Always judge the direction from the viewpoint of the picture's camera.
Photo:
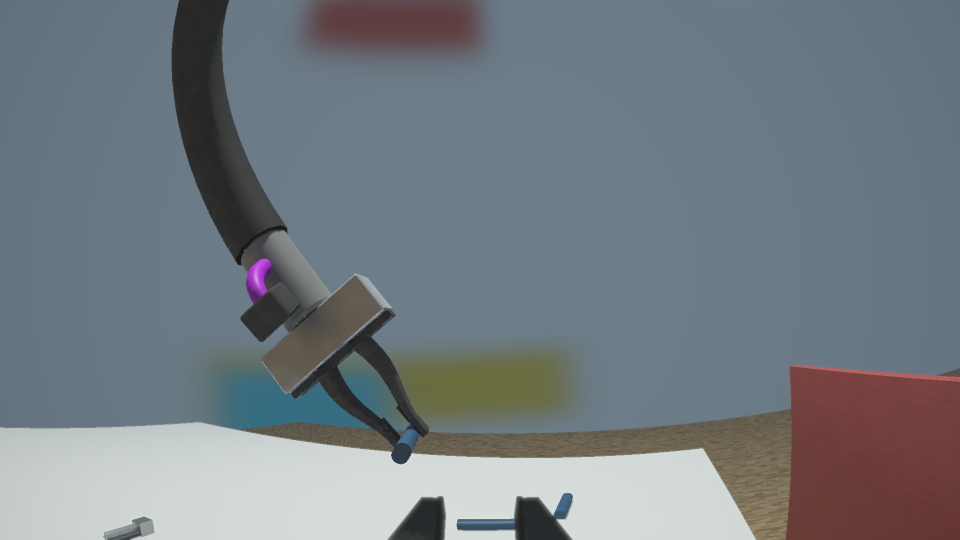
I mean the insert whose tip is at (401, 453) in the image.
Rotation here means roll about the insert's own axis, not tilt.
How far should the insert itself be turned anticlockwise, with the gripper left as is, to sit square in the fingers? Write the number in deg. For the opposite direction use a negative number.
-19
